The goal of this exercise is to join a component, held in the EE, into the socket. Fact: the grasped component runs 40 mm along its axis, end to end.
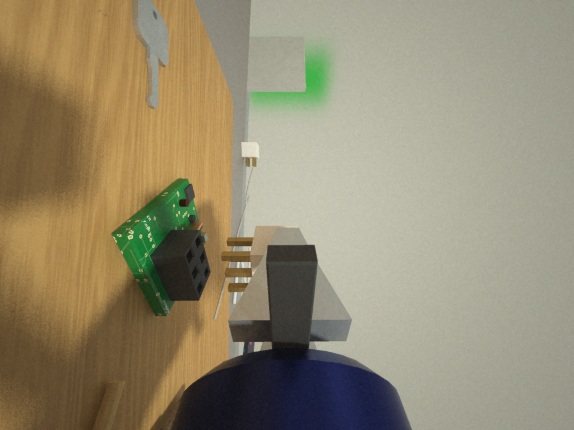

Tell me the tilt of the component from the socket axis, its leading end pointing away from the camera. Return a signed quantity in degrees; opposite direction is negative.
0
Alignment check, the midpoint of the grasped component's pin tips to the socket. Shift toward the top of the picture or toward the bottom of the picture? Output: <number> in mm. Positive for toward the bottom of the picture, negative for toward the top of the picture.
0.0
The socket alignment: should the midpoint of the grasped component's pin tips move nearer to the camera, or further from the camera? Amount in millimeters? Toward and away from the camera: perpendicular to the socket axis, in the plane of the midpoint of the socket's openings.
0.0 mm
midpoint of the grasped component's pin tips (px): (228, 264)
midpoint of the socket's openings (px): (199, 265)
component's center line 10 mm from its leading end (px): (245, 264)
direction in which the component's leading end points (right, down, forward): [-1.00, 0.00, -0.01]
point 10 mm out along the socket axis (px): (217, 264)
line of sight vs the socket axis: 68 deg
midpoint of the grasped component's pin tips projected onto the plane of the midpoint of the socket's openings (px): (199, 265)
